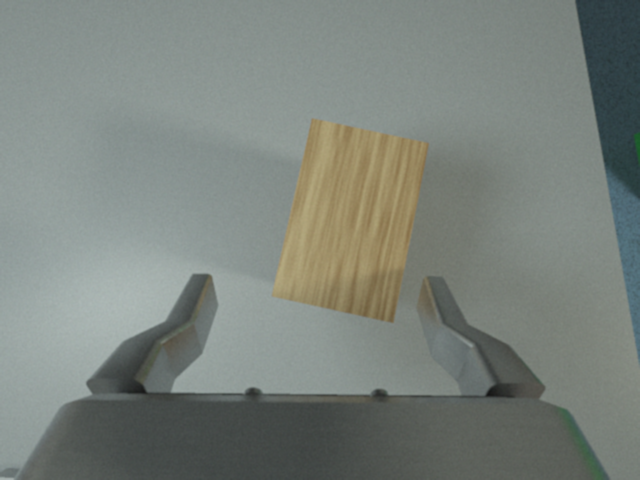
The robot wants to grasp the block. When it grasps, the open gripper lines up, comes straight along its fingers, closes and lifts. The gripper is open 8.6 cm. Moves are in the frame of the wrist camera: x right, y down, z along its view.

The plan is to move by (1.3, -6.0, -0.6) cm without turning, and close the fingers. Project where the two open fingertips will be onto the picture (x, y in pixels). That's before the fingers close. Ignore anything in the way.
(242, 145) and (455, 148)

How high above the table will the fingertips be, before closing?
9.4 cm

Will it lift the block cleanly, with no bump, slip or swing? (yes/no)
no

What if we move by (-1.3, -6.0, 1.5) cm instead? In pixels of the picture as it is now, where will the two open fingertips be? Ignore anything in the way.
(196, 158) and (382, 160)

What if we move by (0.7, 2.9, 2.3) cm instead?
(244, 344) and (420, 346)

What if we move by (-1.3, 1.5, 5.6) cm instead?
(221, 302) and (369, 304)

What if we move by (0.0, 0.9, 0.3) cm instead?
(217, 312) and (417, 314)

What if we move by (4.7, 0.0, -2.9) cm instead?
(330, 304) and (584, 307)

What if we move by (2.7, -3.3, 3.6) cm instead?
(287, 219) and (450, 221)

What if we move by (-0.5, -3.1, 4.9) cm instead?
(232, 223) and (384, 225)

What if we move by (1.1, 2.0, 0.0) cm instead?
(241, 338) and (445, 340)
